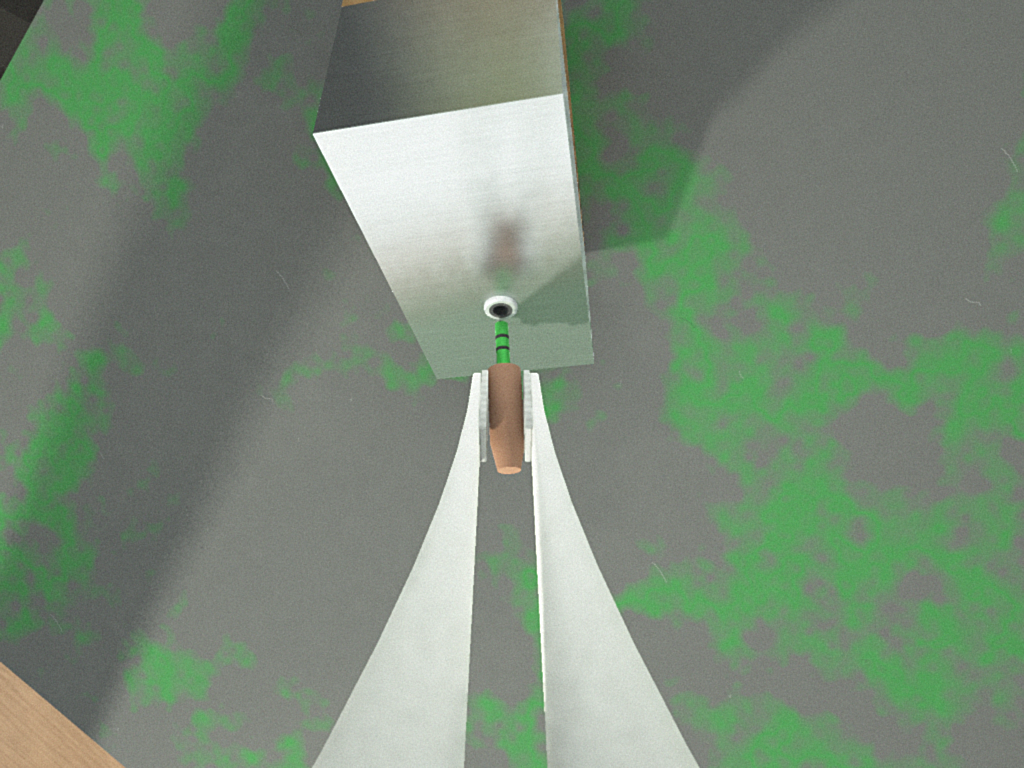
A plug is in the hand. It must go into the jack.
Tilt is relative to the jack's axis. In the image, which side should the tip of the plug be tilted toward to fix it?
Right
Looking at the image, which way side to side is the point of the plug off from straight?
Left
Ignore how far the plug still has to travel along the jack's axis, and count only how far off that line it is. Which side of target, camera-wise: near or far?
Far.
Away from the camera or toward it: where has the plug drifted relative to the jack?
Away from it
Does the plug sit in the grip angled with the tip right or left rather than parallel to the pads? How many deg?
Left, 3°
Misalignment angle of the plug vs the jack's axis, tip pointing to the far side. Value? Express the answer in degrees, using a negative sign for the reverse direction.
-7
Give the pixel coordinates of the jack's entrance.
[500, 310]
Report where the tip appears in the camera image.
[501, 322]
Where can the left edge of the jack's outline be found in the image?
[492, 310]
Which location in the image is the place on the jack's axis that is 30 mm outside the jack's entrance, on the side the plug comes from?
[500, 410]
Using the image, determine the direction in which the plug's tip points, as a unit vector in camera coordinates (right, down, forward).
[-0.05, -0.91, 0.41]
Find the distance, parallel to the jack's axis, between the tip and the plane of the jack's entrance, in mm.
1.4 mm
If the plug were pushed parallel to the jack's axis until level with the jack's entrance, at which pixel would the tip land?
[501, 318]
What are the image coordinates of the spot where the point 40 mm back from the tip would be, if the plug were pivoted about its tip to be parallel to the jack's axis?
[500, 460]
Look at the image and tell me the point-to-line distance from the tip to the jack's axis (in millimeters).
3.5 mm
